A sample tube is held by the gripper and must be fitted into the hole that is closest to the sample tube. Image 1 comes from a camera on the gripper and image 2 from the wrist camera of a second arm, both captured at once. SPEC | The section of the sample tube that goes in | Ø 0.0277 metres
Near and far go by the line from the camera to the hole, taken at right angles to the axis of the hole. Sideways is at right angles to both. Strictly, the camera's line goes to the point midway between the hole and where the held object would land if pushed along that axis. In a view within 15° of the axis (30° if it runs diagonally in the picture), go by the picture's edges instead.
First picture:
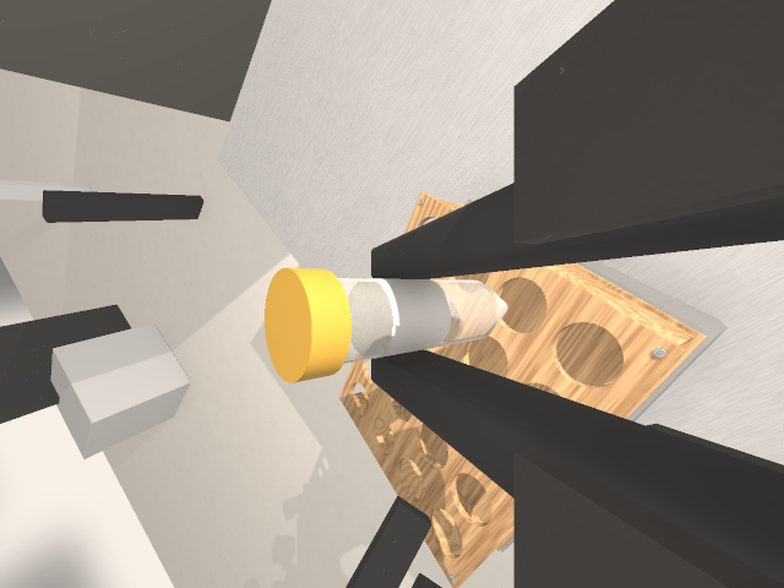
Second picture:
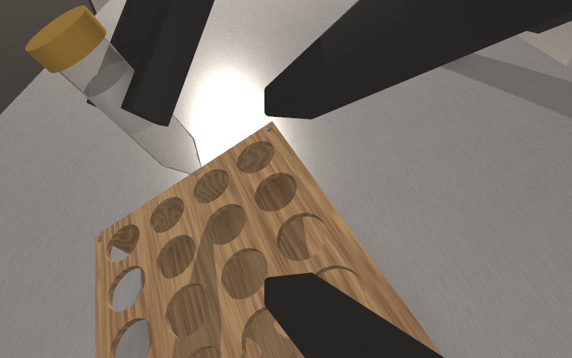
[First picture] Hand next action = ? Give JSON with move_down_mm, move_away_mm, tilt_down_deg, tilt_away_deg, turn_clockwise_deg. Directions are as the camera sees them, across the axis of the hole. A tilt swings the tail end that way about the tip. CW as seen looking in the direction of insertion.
{"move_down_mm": -0.2, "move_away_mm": 0.2, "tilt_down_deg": 0, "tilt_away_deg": 0, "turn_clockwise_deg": 0}
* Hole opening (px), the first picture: (518, 305)
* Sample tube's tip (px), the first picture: (501, 307)
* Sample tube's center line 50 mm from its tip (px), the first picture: (435, 312)
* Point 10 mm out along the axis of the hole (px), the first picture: (509, 306)
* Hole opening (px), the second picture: (210, 185)
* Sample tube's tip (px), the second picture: (198, 172)
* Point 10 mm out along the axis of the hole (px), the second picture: (203, 178)
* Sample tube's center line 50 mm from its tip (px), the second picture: (151, 124)
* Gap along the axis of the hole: 1.7 cm
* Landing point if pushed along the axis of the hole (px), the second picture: (211, 185)
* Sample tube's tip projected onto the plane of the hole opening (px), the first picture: (519, 306)
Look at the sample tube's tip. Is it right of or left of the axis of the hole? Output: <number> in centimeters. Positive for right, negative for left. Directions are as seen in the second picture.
0.0
